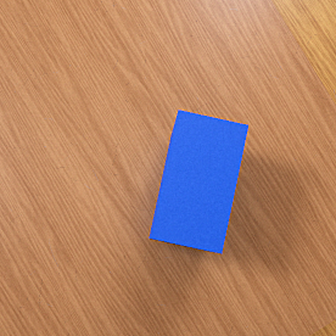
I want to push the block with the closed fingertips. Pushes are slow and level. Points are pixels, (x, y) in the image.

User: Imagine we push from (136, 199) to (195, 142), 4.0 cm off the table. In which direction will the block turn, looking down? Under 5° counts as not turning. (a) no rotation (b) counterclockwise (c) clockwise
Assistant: c
